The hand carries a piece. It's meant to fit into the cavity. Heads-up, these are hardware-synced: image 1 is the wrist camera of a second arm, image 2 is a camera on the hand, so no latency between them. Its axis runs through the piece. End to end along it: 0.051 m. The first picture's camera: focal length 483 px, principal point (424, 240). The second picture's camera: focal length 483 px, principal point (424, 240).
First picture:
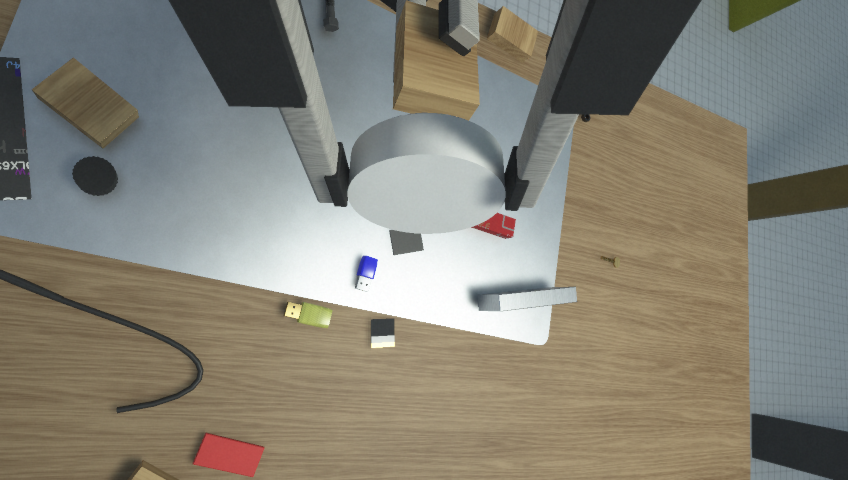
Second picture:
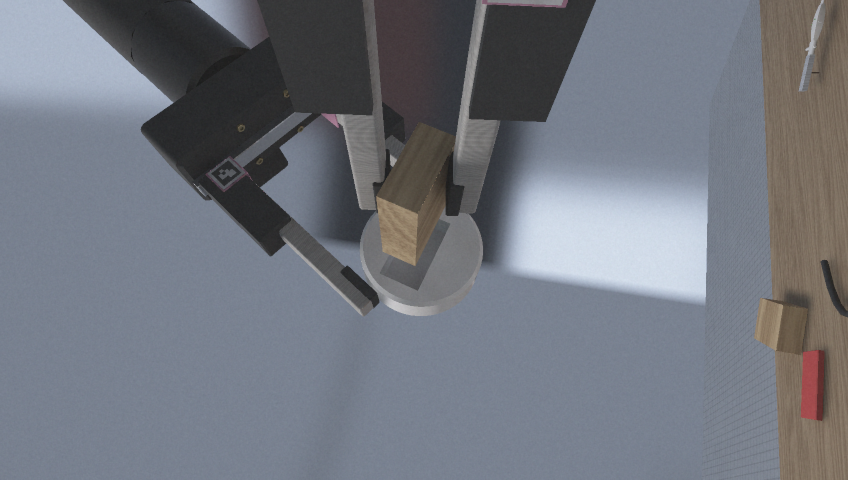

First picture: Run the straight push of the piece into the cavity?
Yes. It's lined up and straight, so guide it straight in.
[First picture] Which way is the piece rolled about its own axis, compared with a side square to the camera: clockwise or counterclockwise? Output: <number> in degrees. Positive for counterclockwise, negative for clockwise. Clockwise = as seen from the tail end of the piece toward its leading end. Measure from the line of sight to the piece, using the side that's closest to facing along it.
20
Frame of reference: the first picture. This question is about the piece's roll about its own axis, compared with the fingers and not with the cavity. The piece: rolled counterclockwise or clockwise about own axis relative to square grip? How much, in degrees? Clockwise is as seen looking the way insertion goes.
clockwise, 23°
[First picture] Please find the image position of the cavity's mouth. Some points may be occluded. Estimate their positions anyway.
(434, 157)
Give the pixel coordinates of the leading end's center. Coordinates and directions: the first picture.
(435, 107)
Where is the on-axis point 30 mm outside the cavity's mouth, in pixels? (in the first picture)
(434, 101)
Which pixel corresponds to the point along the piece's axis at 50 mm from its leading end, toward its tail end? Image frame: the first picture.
(435, 25)
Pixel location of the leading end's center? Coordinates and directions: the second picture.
(415, 226)
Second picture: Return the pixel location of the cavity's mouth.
(415, 247)
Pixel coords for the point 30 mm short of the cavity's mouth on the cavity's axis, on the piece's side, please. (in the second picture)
(416, 222)
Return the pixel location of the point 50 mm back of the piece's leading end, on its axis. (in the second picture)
(418, 167)
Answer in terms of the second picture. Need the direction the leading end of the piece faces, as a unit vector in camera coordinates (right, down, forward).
[-0.03, 0.40, 0.92]
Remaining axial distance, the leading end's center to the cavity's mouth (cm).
2.69 cm
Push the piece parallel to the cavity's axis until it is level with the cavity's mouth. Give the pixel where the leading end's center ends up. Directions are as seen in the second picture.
(415, 249)
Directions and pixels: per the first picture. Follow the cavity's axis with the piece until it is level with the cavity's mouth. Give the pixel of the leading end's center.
(435, 157)
